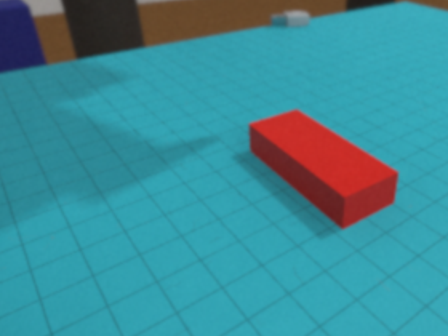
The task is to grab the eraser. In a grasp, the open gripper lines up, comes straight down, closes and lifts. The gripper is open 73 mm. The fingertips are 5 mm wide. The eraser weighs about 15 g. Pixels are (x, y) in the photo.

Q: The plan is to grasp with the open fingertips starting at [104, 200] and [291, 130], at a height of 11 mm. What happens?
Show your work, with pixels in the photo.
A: Way in: a finger hits the eraser at [290, 122].
Answer: A finger hits the eraser on the way in.
